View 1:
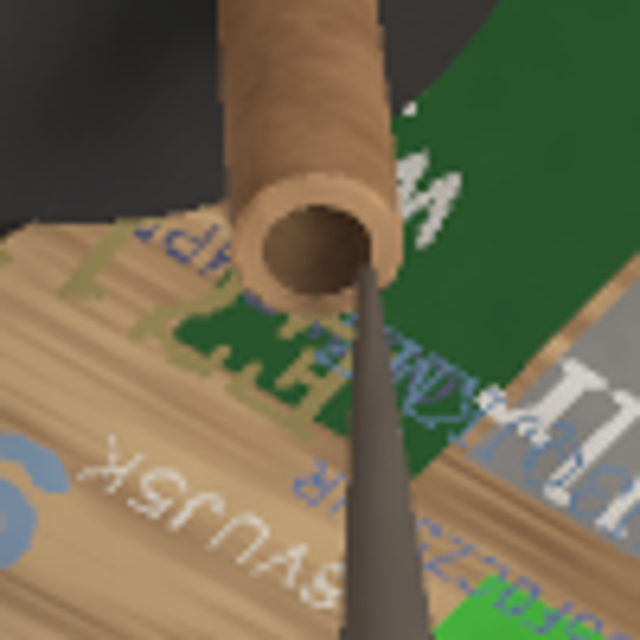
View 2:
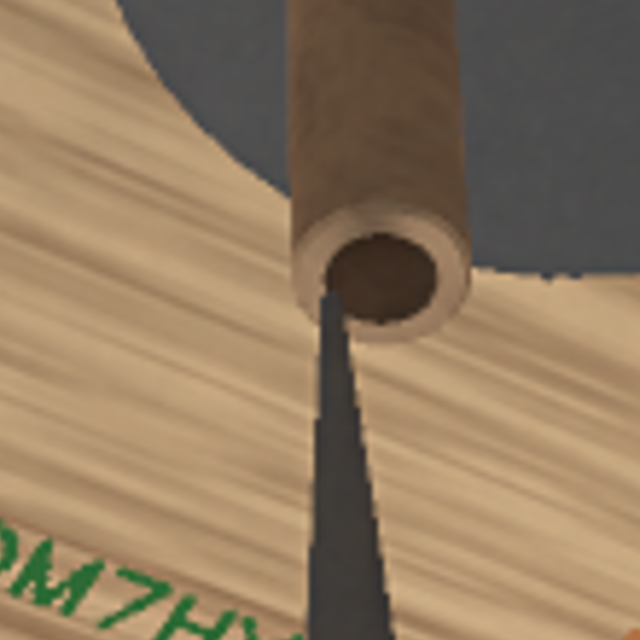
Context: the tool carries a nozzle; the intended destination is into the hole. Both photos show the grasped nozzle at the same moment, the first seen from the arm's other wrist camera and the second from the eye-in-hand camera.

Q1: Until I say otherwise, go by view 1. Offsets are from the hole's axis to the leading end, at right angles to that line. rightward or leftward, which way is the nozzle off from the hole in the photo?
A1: rightward
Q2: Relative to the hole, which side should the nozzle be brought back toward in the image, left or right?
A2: Left
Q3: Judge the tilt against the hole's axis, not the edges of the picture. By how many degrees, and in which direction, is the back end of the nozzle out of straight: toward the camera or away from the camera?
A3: 2°, away from the camera
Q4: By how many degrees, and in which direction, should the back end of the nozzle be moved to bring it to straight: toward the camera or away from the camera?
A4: 2°, toward the camera
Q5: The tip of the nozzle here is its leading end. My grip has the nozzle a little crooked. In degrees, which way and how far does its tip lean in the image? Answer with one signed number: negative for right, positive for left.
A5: -2°
